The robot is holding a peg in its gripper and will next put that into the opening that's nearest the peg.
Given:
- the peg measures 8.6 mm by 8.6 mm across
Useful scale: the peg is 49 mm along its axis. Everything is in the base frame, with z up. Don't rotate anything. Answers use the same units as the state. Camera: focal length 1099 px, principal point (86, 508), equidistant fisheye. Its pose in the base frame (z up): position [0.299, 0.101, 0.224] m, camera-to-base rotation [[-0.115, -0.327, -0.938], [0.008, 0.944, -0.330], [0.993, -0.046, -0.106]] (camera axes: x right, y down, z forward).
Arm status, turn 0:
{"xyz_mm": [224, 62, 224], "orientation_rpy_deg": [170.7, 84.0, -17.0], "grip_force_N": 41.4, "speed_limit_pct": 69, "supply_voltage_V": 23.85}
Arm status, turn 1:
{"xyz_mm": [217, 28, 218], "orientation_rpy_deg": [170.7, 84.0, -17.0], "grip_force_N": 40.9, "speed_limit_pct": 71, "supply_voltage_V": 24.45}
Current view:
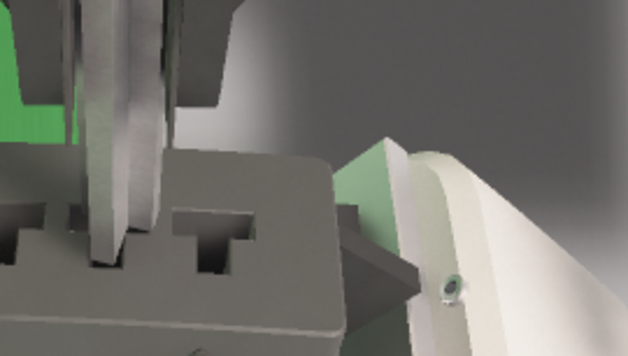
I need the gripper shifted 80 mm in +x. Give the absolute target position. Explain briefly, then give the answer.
Now at [217, 28, 218]
Move by [80, 0, 0]
x: 217 + 80 = 297
y: 28 + 0 = 28
z: 218 + 0 = 218
So: [297, 28, 218]

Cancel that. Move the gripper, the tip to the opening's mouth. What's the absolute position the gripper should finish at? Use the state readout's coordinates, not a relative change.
[215, 27, 217]

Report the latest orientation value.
[170.7, 84.0, -17.0]

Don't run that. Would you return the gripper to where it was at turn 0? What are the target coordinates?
[224, 62, 224]
